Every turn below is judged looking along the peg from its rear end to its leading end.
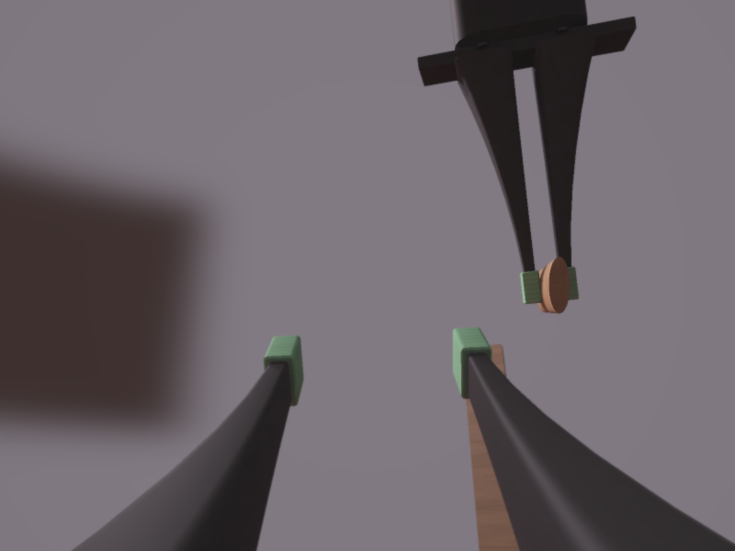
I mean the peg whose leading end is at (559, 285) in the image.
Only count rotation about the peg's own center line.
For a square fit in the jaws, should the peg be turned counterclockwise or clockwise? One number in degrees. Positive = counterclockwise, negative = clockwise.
-6
